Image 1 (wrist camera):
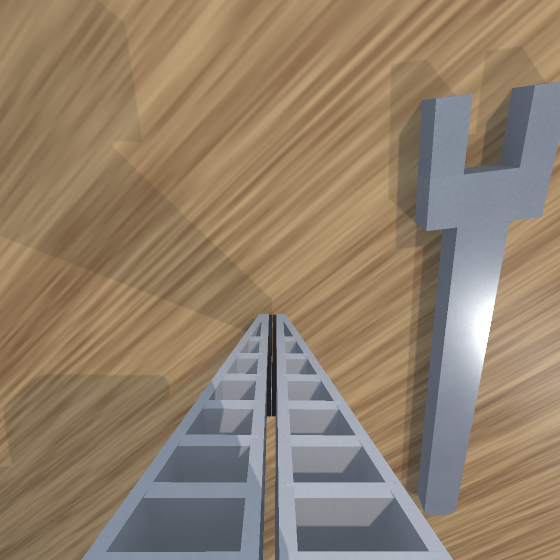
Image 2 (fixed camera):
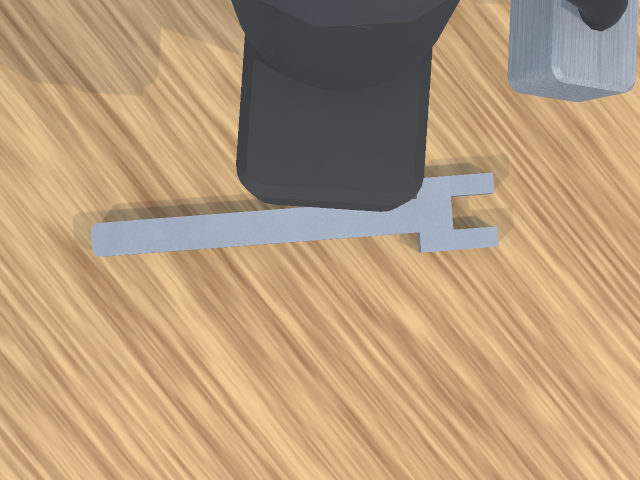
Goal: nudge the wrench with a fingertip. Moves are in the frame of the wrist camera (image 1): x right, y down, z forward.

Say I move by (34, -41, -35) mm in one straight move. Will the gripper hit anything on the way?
No.

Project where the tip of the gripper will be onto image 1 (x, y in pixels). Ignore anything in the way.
(413, 179)
